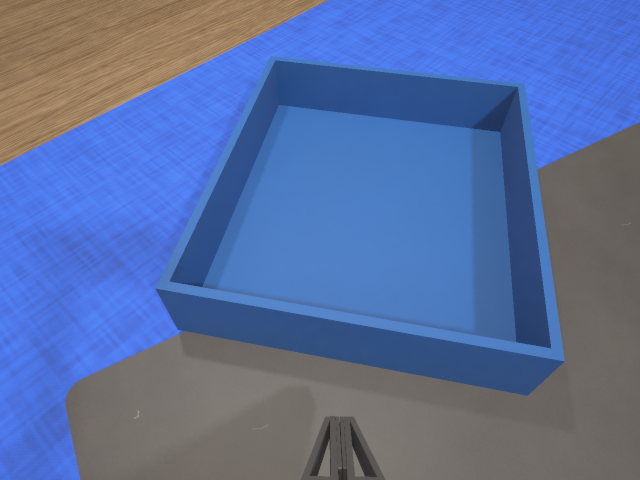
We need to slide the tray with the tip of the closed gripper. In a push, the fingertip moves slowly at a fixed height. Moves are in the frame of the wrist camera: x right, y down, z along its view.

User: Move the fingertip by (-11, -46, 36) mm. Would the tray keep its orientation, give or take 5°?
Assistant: No.
